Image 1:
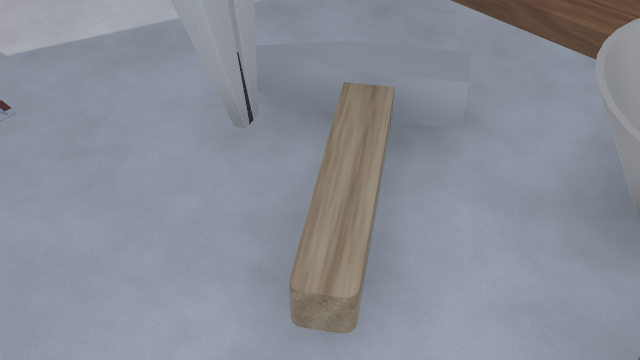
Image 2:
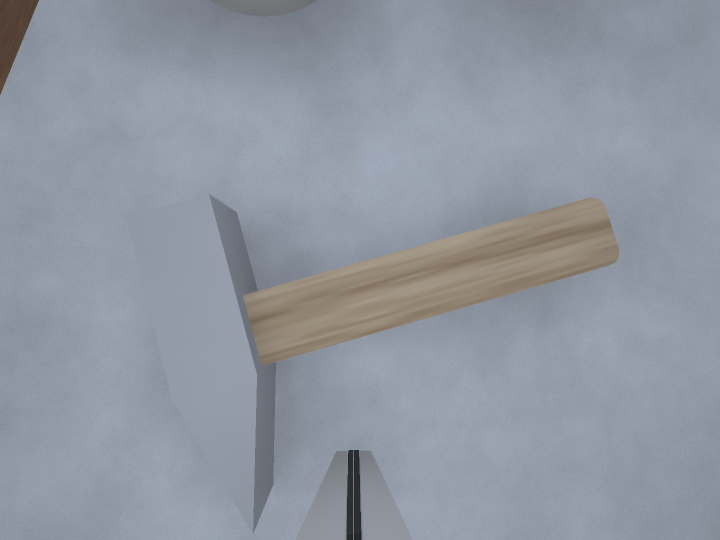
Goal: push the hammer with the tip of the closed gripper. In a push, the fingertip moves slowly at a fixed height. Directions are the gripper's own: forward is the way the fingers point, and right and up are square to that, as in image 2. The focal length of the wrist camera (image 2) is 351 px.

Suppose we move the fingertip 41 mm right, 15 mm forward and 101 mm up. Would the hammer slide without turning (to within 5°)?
No.

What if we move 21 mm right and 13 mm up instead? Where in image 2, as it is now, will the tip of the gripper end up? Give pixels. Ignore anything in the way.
(404, 428)

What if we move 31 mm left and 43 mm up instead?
(277, 359)

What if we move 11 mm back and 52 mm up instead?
(353, 344)
